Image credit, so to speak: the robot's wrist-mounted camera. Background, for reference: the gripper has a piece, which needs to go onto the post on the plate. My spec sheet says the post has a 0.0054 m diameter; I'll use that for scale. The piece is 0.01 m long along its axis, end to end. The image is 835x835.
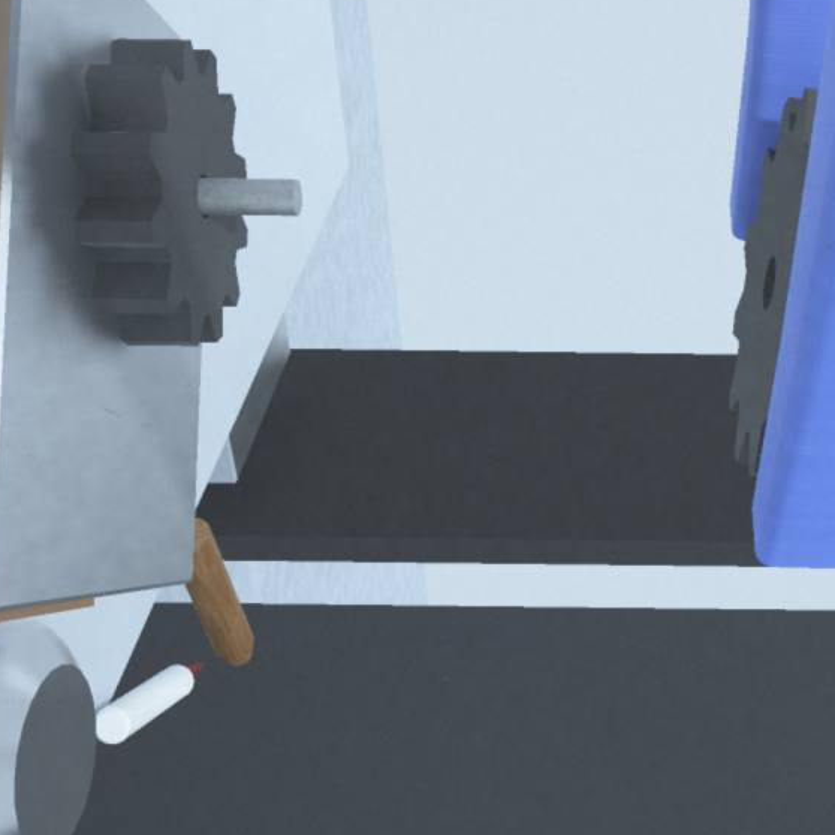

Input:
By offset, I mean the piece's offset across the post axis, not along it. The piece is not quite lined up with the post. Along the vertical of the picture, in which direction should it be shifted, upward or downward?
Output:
Upward
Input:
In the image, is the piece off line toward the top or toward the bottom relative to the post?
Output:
Toward the bottom
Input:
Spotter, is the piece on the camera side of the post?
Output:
Yes
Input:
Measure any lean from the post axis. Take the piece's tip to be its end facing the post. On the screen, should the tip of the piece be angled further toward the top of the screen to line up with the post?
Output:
No
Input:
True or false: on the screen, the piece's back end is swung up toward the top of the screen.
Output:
False
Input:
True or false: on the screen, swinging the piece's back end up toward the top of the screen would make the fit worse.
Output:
False
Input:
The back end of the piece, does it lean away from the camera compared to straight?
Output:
Yes
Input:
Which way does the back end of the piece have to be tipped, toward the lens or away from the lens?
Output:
Toward the lens
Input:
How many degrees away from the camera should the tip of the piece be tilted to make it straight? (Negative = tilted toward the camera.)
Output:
4°
